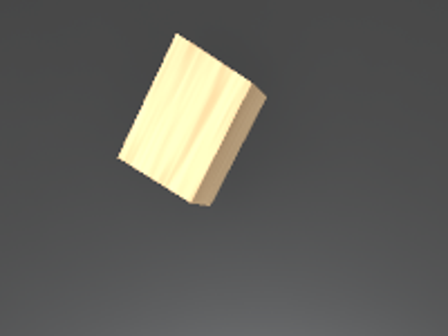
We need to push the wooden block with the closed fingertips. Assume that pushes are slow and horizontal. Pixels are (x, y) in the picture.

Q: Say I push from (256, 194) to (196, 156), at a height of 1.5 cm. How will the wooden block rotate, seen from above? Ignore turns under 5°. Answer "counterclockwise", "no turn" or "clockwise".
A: clockwise
